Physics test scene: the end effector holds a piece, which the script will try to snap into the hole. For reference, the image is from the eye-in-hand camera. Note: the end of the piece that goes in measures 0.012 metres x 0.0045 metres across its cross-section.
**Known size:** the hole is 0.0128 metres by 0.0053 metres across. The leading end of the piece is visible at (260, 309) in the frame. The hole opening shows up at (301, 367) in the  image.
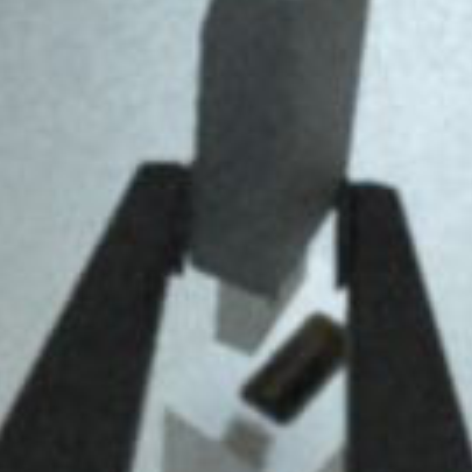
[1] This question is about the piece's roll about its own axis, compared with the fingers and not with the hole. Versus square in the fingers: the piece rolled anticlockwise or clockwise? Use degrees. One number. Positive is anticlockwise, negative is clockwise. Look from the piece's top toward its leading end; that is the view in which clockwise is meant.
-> -22.8
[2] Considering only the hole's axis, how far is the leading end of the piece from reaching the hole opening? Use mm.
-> 10.1 mm
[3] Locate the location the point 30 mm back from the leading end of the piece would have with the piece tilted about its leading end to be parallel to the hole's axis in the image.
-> (281, 111)
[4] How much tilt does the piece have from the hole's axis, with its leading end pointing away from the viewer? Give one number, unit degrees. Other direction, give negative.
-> -5.0
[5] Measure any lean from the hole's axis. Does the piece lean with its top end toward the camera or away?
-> away
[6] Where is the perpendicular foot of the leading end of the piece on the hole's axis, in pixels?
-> (309, 310)
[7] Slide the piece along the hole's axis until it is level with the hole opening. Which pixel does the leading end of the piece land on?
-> (255, 366)
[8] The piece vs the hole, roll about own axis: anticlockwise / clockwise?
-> Anticlockwise
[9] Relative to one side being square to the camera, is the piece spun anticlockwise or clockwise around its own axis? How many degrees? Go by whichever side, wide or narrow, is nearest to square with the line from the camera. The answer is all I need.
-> Clockwise, 23.1°
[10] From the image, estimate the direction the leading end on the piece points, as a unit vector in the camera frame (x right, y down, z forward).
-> [-0.12, 0.73, 0.67]
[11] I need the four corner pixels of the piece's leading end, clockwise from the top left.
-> (268, 261), (307, 278), (253, 359), (212, 341)
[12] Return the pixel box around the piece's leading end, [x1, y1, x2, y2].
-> [212, 261, 307, 359]
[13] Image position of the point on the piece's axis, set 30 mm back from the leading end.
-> (281, 90)
